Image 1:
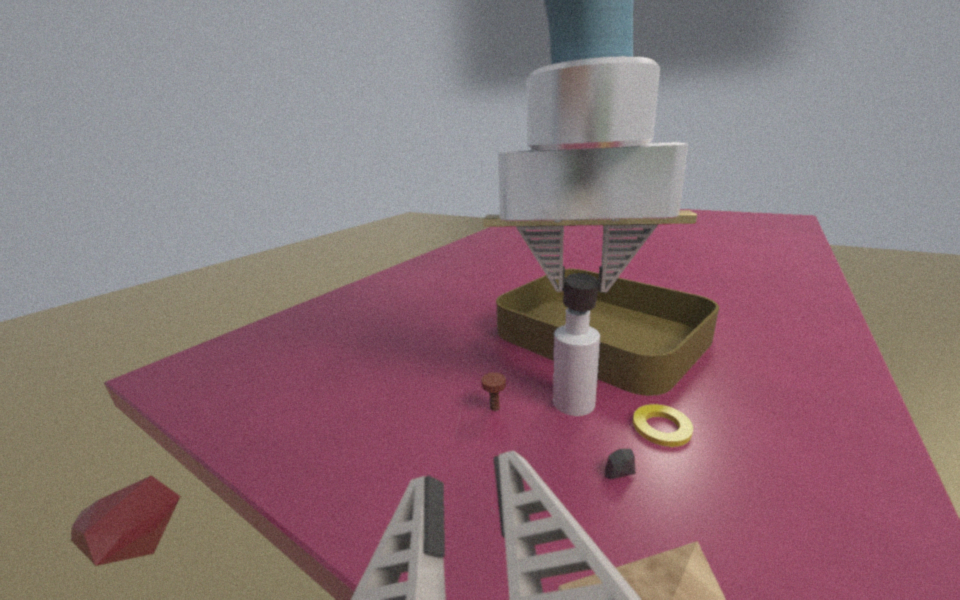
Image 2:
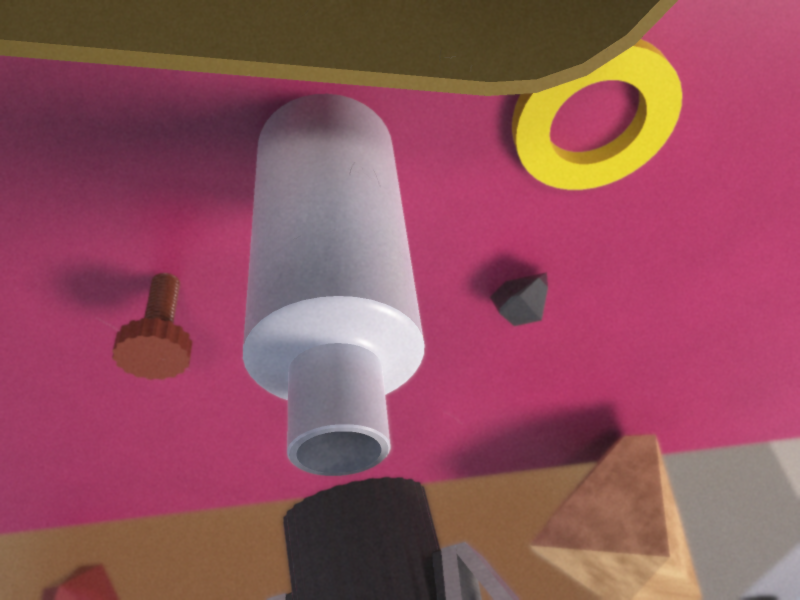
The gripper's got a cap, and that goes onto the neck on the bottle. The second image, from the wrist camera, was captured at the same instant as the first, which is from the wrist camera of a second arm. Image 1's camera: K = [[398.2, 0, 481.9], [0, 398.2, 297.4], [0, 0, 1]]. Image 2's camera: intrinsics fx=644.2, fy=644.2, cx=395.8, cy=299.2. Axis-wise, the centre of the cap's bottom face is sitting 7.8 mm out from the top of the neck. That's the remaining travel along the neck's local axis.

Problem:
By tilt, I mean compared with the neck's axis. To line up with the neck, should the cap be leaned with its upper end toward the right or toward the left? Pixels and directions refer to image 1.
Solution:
Its upper end should be leaned toward the left.
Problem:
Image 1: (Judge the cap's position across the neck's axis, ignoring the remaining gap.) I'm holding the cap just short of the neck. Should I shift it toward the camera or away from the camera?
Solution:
I should shift it away from the camera.
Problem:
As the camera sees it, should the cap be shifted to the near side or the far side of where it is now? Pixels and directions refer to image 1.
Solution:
the far side
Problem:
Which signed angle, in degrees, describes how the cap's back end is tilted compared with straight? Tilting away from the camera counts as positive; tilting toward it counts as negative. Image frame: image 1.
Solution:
-8°
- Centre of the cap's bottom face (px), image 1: (579, 302)
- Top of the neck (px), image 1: (577, 310)
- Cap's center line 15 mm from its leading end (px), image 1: (581, 284)
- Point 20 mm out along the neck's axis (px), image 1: (579, 284)
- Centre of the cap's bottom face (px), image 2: (355, 506)
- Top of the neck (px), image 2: (339, 453)
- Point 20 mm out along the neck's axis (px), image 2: (344, 580)
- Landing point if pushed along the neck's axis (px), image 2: (352, 461)
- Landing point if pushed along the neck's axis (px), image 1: (578, 312)
